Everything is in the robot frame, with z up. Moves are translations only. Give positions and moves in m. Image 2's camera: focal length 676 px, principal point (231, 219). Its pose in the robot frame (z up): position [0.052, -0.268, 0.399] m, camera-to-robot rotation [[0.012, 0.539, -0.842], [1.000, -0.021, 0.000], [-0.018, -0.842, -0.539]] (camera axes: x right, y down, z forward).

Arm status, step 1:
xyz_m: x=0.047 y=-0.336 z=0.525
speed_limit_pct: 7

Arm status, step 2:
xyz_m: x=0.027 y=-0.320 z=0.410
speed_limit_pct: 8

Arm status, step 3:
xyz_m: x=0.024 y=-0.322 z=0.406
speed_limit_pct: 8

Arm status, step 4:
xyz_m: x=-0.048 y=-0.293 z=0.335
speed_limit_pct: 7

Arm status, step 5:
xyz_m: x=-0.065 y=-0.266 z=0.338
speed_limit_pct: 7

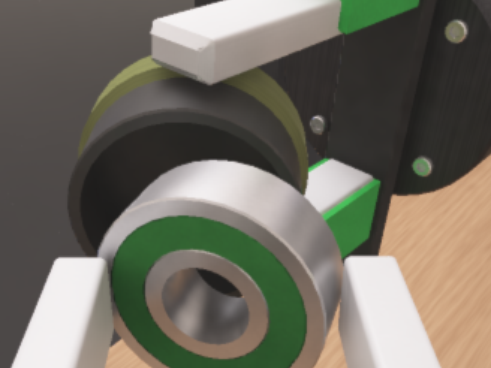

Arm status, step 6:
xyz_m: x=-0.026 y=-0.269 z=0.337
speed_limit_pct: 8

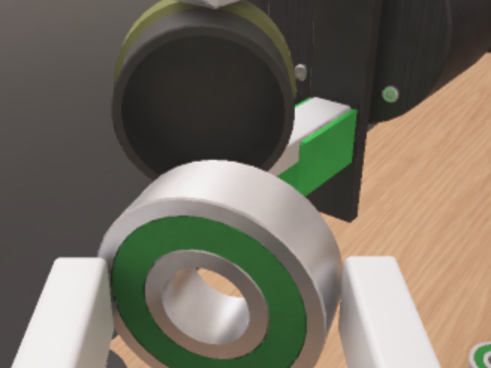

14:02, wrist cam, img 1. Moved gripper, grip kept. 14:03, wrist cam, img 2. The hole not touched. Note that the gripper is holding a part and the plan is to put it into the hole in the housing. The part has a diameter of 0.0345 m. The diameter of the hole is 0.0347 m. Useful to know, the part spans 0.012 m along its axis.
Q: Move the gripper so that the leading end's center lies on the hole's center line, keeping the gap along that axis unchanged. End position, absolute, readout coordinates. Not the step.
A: x=-0.026 y=-0.274 z=0.340
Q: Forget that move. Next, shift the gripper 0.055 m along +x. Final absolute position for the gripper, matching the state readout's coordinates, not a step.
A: x=0.029 y=-0.269 z=0.337
